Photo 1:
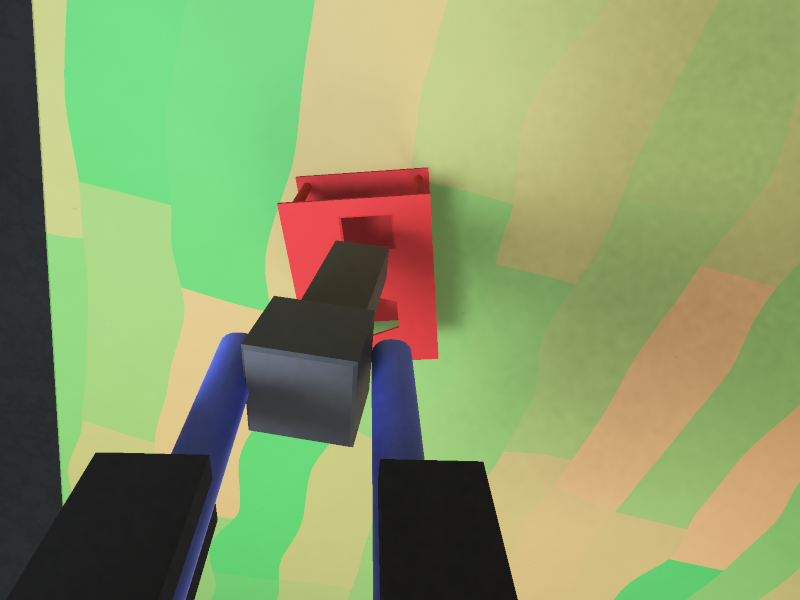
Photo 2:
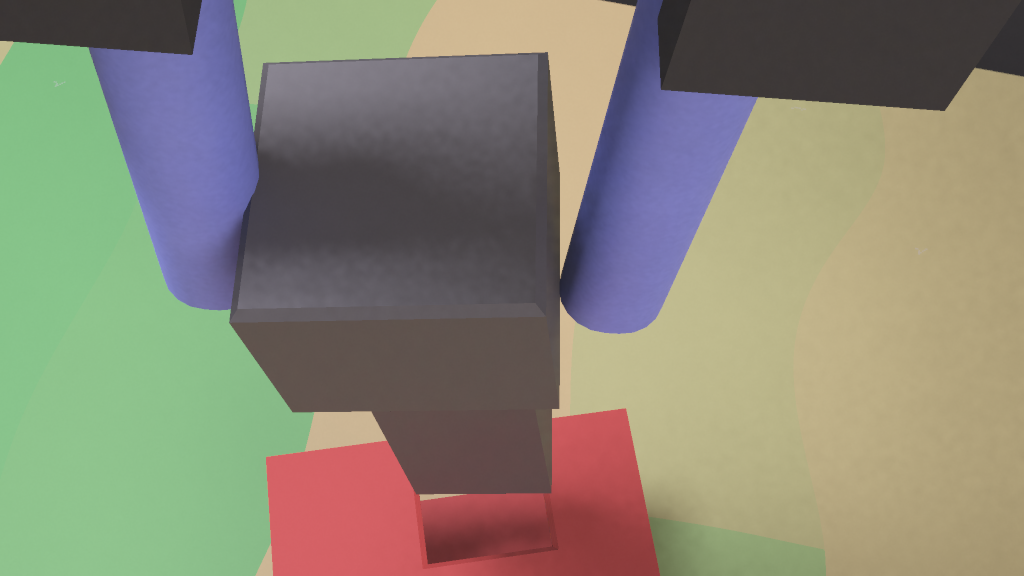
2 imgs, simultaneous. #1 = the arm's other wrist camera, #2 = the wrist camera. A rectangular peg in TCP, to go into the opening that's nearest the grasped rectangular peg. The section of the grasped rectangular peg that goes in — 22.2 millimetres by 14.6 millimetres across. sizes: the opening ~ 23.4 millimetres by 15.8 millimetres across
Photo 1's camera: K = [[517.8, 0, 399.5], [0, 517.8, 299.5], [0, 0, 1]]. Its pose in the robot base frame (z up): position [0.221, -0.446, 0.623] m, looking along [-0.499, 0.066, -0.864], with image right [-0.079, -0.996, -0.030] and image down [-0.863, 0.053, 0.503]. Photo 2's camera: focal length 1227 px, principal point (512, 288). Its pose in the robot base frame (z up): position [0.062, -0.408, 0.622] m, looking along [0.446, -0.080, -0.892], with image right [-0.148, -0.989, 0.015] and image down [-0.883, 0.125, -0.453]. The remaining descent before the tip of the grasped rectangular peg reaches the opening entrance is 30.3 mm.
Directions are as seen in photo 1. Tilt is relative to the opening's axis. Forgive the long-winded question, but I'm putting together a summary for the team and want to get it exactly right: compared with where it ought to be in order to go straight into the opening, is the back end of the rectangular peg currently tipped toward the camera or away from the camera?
Away

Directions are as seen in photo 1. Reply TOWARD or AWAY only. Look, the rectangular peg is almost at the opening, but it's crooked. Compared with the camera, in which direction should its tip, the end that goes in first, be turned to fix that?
AWAY

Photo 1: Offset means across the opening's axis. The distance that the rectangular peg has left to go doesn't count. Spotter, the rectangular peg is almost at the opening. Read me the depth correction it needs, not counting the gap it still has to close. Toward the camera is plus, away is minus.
-1 mm

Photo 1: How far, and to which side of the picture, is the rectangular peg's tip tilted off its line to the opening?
6° to the right

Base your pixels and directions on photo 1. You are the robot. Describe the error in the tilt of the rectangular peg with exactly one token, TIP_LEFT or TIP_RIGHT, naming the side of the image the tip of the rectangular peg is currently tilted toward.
TIP_RIGHT

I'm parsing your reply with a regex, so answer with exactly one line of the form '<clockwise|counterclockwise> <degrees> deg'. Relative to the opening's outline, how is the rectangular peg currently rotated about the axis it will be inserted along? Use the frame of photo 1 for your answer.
clockwise 10 deg

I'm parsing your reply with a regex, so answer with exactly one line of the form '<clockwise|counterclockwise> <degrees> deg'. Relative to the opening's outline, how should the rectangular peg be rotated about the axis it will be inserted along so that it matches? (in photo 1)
counterclockwise 10 deg
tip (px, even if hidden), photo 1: (362, 258)
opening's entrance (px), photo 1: (367, 232)
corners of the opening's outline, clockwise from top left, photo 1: (340, 218), (390, 215), (393, 246), (344, 249)
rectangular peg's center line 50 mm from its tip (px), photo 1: (333, 323)
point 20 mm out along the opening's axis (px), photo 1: (363, 250)
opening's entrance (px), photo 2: (484, 513)
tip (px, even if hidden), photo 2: (485, 453)
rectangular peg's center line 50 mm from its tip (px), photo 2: (445, 331)
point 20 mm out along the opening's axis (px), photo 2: (483, 479)
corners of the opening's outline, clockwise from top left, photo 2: (417, 481), (539, 464), (552, 545), (427, 563)
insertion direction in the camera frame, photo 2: [-0.02, 0.45, 0.89]
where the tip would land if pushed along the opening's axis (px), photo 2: (486, 506)
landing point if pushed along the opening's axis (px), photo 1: (368, 230)
